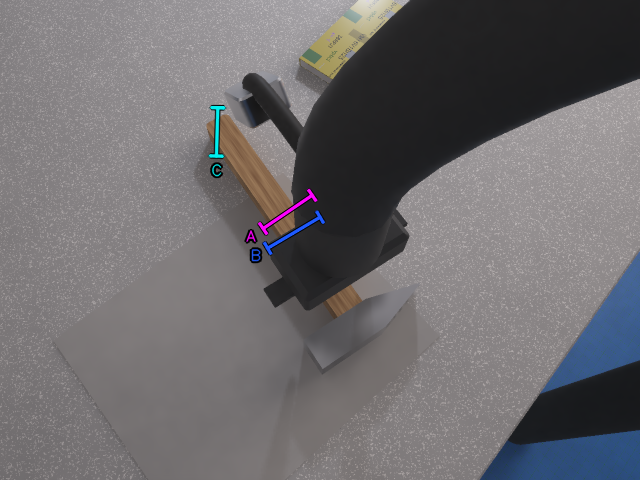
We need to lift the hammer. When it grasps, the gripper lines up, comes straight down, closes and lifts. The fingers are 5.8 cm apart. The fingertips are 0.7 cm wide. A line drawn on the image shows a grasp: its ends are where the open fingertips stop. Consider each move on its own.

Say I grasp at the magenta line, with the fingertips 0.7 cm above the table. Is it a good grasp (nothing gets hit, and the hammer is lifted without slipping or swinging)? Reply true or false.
false

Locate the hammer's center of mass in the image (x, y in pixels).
(346, 313)

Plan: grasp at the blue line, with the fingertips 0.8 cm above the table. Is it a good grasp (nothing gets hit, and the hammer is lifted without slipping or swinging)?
No.
